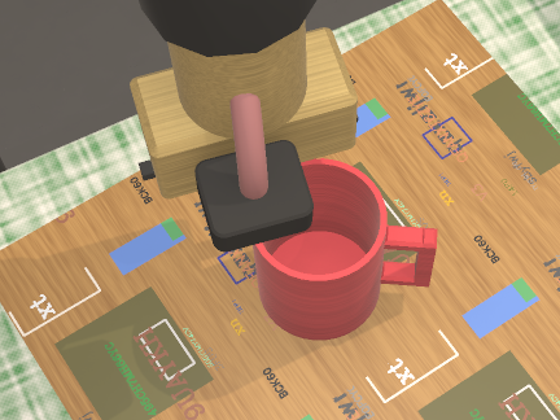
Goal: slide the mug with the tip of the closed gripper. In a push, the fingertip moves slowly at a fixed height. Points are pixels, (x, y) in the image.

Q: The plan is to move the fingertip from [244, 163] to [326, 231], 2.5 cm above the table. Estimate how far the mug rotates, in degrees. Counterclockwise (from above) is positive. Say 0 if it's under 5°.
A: -8
